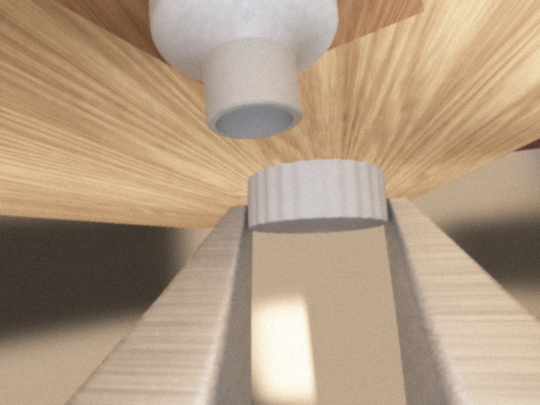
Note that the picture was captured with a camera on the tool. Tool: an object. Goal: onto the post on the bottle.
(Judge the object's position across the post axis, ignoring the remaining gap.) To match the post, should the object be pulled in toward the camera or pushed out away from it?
Pushed out
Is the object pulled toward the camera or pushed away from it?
pulled
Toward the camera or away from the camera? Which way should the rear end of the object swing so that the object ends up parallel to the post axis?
away
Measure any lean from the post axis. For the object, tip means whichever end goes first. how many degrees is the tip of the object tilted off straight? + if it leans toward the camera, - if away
-3.7°
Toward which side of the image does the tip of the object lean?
Right
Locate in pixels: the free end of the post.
[254, 123]
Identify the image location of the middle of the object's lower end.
[313, 180]
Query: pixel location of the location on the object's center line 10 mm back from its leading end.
[315, 215]
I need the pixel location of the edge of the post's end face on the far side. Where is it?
[259, 138]
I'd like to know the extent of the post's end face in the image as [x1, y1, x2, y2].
[208, 103, 300, 139]
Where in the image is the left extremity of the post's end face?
[209, 129]
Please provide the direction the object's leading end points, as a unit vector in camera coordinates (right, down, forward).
[-0.03, -0.98, 0.19]
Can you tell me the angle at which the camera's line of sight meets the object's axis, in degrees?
75.4
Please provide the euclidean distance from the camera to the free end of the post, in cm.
10.3 cm
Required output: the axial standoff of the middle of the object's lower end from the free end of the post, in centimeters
2.1
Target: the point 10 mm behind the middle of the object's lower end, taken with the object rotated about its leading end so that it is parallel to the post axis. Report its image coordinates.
[317, 215]
